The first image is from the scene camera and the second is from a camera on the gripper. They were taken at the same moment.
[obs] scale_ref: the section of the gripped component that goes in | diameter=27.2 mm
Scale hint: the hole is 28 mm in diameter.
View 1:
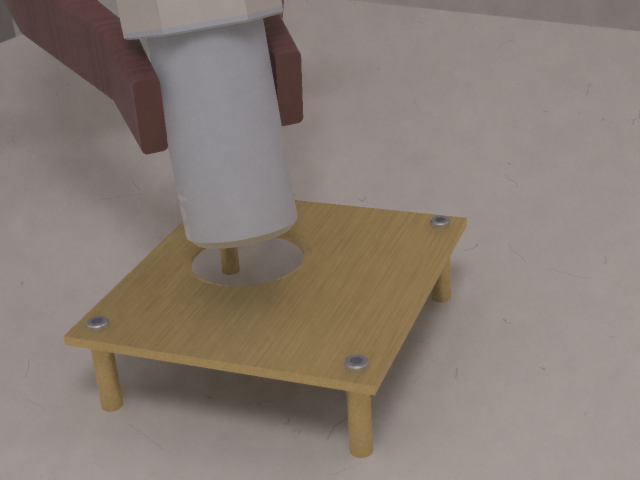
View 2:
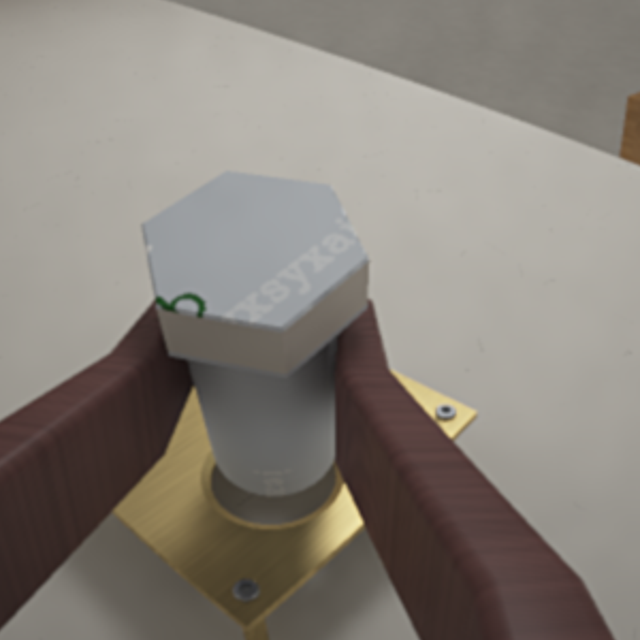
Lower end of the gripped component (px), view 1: (243,234)
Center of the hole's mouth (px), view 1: (247,253)
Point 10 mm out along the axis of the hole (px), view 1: (243,217)
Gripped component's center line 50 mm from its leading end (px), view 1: (204,26)
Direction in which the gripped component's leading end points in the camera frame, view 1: [0.16, 0.96, 0.24]
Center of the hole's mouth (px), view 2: (272,472)
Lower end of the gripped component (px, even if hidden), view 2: (275,444)
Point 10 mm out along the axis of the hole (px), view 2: (269,441)
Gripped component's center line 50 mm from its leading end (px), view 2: (255,291)
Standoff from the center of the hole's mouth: 7 mm
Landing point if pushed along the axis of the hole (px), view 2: (277,465)
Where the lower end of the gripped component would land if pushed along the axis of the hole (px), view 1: (246,258)
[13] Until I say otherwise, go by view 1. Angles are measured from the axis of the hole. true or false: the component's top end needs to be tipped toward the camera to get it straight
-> true
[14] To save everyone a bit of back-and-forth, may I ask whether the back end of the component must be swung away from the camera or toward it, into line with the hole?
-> Toward
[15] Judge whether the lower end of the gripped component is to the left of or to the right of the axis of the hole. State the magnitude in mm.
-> 0 mm
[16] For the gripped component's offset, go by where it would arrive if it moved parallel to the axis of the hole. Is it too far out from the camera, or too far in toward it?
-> Too far in toward the camera, 3 mm.
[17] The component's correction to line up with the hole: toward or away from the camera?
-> Away
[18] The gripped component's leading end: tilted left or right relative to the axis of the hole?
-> Right
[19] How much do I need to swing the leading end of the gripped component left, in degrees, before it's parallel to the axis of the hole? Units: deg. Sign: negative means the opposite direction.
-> 4
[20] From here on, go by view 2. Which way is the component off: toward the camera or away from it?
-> Away from the camera, 2 mm.
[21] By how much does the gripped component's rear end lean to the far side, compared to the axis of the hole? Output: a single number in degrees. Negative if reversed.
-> -14
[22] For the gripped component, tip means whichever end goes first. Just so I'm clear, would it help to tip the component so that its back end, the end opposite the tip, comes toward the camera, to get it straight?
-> No
